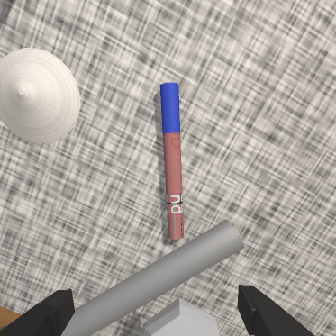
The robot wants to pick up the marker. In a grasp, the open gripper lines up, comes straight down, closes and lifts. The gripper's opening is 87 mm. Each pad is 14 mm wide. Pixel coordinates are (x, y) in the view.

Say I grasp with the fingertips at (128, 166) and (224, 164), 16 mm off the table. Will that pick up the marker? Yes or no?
No
